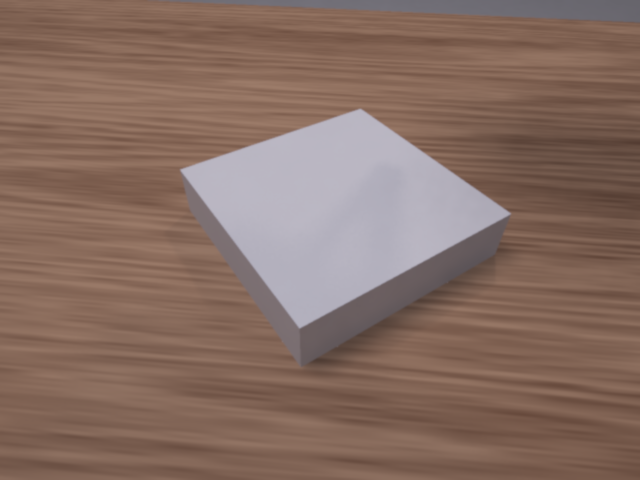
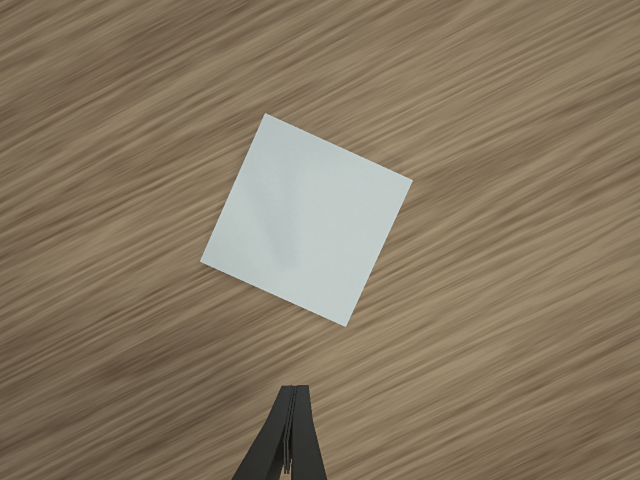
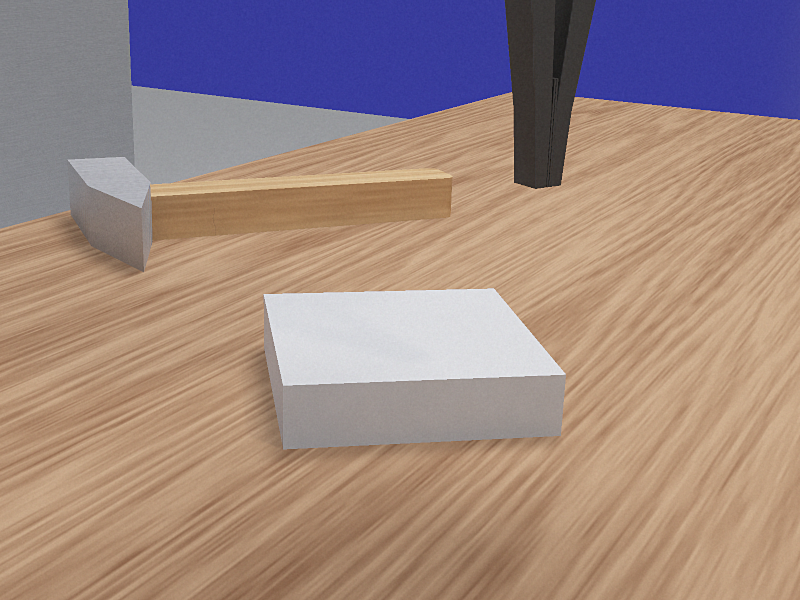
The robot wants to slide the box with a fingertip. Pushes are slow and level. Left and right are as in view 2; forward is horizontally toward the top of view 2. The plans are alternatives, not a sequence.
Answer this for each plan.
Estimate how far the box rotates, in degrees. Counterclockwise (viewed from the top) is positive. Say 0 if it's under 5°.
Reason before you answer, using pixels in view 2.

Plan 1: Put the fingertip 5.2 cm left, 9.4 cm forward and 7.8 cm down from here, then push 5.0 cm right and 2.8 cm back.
Center of mass: (306, 221)
Path: (217, 170) to (302, 219)
The line of the push goes through the center of mass.
That leaves almost no lever to turn it.
Answer: 0

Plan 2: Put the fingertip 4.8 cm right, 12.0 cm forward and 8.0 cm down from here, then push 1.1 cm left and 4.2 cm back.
Center of mass: (306, 221)
Path: (386, 126) to (367, 197)
Looking along the push, its line passes 3.1 cm left of the center of mass.
Pushing on the left turns it clockwise.
Answer: -14

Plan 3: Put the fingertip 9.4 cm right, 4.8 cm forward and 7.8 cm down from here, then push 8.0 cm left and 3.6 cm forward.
Center of mass: (306, 221)
Path: (463, 248) to (328, 187)
Looking along the push, its line passes 2.4 cm right of the center of mass.
Pushing on the right turns it counterclockwise.
Answer: 29

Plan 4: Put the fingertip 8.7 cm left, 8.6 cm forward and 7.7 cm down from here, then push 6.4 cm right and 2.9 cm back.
Center of mass: (306, 221)
Path: (157, 184) to (267, 233)
Looking along the push, its line passes 1.6 cm right of the center of mass.
Pushing on the right turns it counterclockwise.
Answer: 15

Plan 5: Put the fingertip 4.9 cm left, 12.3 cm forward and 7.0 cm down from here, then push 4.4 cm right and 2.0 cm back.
Center of mass: (306, 221)
Path: (217, 116) to (295, 151)
Looking along the push, its line passes 3.3 cm left of the center of mass.
Pushing on the left turns it clockwise.
Answer: -17
